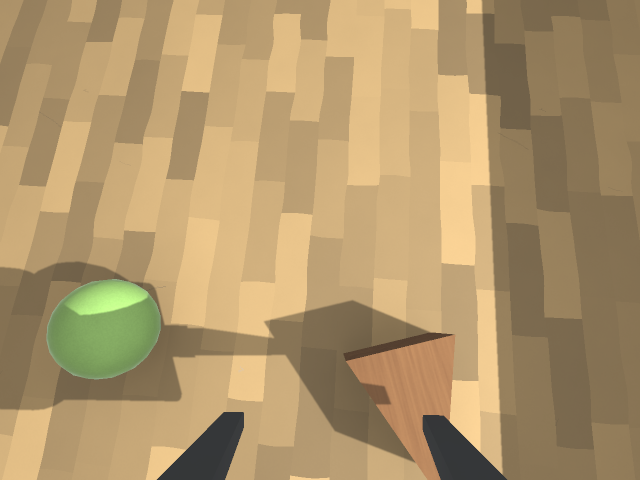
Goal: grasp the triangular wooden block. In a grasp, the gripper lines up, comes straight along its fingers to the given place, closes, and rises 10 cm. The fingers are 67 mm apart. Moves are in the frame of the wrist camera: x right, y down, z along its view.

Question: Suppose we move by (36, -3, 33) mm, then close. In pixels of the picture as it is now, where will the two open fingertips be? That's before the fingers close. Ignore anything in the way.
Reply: (335, 376) and (478, 378)

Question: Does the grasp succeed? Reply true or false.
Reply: true
